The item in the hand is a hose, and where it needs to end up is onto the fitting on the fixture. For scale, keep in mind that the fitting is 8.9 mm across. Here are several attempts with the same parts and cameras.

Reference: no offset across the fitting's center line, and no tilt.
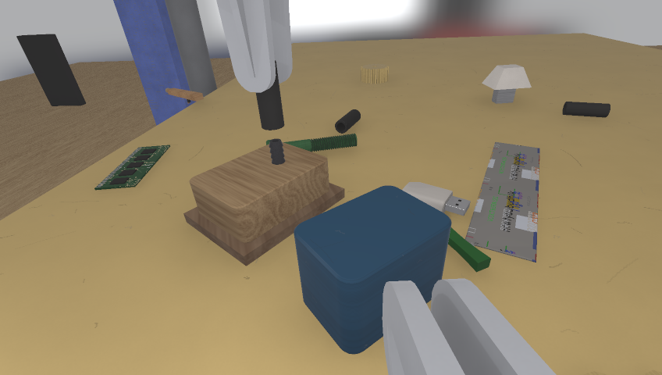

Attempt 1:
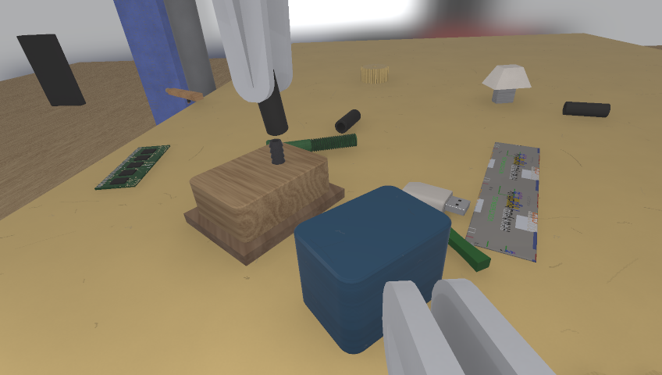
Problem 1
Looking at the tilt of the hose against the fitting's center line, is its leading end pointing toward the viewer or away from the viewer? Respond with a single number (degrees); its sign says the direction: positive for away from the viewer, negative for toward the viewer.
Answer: 12
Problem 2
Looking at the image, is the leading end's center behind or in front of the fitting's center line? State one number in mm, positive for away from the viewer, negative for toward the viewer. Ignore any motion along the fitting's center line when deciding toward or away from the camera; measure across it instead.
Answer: 3.6
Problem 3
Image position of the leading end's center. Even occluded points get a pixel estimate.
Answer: [277, 129]
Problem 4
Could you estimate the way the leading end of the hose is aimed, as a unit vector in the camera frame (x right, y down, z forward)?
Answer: [0.11, 0.71, 0.69]

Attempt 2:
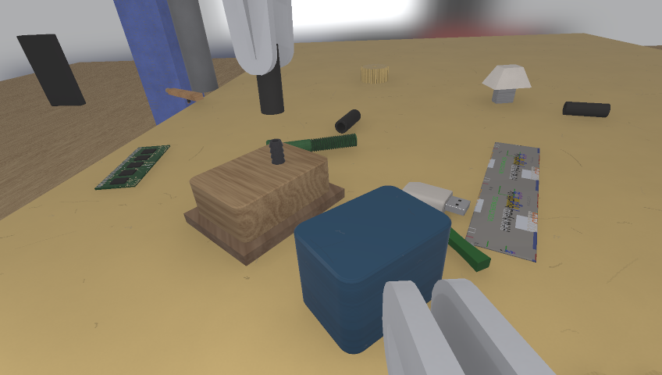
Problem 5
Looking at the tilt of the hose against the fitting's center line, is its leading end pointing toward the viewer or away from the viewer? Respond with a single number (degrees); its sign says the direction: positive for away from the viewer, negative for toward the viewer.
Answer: -3
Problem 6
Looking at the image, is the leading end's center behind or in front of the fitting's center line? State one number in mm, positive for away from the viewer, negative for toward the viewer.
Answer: 1.4
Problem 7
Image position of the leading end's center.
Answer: [272, 111]
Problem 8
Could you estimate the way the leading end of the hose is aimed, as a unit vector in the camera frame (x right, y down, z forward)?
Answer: [0.02, 0.89, 0.46]

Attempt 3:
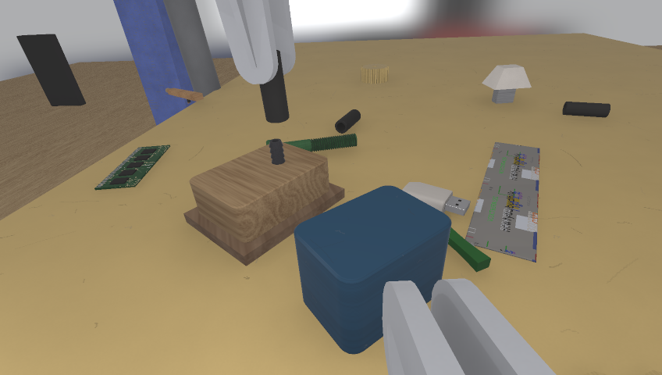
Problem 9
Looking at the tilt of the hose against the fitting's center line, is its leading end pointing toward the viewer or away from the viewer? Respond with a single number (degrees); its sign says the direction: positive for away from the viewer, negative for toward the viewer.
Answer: 6
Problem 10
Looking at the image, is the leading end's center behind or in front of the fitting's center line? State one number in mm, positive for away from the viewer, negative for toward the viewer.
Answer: -2.7
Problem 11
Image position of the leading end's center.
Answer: [277, 118]
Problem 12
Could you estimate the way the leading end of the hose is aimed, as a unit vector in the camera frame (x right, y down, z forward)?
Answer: [0.05, 0.80, 0.60]
